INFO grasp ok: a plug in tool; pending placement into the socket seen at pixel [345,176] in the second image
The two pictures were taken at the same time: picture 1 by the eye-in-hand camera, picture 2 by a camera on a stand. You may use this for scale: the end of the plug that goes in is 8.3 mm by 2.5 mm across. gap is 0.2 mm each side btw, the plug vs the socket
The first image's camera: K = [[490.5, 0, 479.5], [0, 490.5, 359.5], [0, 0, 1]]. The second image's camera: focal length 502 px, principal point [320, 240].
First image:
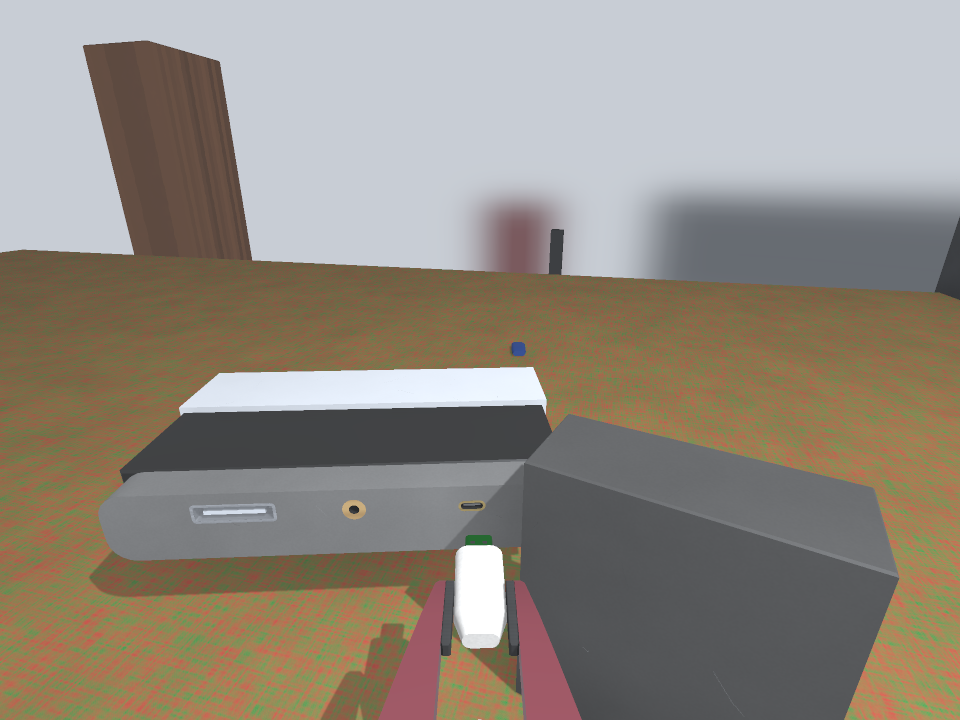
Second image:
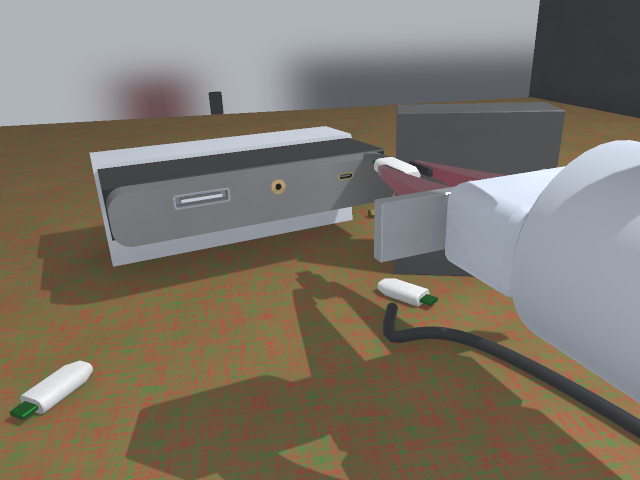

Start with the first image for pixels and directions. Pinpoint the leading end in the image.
[478, 537]

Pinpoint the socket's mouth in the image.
[471, 505]

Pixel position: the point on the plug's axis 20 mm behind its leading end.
[479, 590]

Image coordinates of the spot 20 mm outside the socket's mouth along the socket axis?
[473, 541]

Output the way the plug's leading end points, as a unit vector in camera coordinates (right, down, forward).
[-0.02, -0.38, 0.92]

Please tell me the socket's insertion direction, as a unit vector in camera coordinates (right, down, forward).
[-0.05, -0.35, 0.93]

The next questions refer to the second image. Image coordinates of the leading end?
[378, 161]

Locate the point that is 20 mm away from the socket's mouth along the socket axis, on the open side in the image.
[361, 183]

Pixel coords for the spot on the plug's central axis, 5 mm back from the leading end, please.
[382, 163]

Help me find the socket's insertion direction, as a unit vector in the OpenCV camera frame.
[-0.42, -0.32, 0.85]

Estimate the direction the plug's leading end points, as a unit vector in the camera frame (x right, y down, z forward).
[-0.39, -0.36, 0.85]

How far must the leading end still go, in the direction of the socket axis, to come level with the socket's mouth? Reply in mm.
37.3 mm

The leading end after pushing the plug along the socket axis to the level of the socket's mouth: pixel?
[346, 149]

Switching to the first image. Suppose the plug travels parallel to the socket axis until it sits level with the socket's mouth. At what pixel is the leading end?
[473, 469]

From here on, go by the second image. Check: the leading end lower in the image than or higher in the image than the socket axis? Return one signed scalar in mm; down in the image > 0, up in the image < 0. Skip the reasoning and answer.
-15.2

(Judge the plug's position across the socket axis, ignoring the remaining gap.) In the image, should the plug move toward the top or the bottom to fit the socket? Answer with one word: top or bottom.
bottom

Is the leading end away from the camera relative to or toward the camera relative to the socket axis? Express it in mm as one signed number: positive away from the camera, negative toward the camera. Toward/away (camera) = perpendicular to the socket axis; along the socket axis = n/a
-6.7

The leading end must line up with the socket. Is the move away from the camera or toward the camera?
away

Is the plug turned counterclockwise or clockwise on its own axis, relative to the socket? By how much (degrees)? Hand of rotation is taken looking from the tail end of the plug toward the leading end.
0°

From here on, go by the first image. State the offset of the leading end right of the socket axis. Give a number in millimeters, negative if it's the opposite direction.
1.7

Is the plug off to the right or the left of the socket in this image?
The right

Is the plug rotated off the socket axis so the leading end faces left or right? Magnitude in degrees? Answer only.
right, 2°

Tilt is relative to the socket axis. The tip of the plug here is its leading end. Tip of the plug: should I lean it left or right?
Left.
